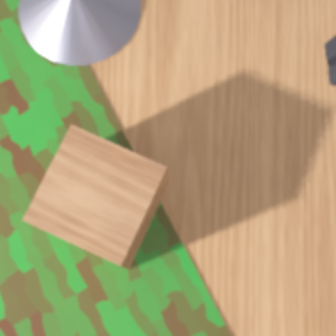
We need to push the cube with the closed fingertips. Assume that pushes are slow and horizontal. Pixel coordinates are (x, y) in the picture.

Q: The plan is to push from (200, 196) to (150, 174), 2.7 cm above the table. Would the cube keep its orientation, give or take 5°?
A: No.

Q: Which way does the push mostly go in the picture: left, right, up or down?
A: left
